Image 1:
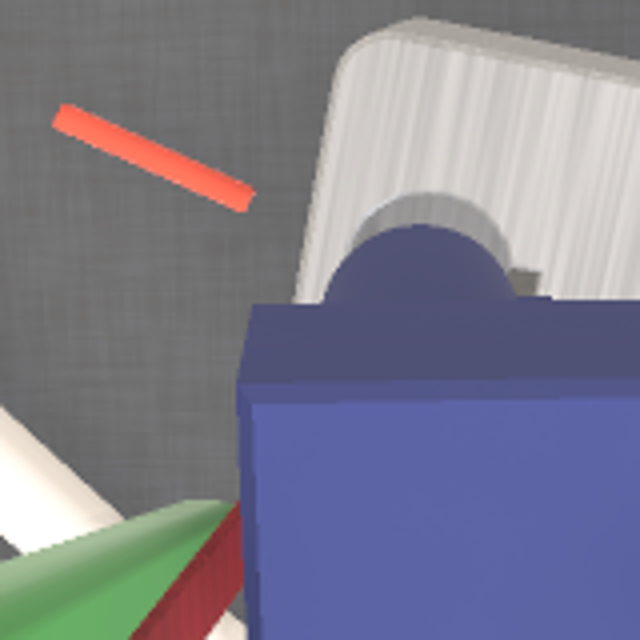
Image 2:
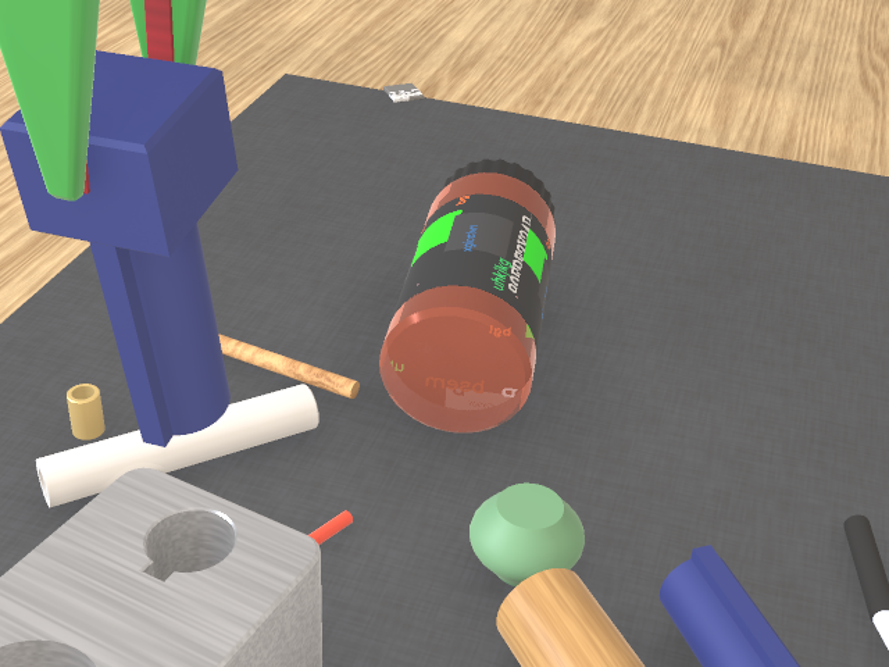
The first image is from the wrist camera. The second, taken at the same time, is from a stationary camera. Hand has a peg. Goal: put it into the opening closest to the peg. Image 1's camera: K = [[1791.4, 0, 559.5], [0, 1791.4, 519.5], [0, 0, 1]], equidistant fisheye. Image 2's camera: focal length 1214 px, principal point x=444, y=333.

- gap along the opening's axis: 44.6 mm
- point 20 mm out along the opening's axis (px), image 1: x=411, y=307
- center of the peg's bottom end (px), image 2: x=183, y=401
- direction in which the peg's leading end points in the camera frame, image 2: [0.02, 0.75, 0.66]
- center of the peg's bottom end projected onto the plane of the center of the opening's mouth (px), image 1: x=453, y=248
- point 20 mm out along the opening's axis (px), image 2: x=184, y=475
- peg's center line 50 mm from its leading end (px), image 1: x=449, y=476
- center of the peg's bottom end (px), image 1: x=419, y=321
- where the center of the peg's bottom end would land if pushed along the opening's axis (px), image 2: x=198, y=551
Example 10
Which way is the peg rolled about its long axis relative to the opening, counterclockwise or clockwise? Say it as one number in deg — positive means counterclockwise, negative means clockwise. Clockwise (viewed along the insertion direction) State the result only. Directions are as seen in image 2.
10.6
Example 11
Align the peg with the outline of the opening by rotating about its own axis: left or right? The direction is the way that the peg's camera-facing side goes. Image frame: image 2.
left
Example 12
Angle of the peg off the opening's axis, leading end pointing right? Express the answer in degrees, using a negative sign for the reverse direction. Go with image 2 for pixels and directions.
5.2
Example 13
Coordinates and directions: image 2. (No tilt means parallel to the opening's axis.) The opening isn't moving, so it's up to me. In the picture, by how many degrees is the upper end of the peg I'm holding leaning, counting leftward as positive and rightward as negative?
5.2°
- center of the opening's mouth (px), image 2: x=190, y=538
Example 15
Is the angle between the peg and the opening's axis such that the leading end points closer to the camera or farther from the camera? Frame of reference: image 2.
farther
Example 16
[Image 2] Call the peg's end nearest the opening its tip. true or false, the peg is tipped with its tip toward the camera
false
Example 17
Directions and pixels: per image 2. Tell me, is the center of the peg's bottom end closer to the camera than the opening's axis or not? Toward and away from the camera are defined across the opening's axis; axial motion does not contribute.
yes
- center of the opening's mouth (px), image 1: x=427, y=276
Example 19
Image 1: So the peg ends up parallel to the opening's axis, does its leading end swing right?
yes
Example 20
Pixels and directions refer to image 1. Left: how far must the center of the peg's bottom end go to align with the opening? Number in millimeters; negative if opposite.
3.3
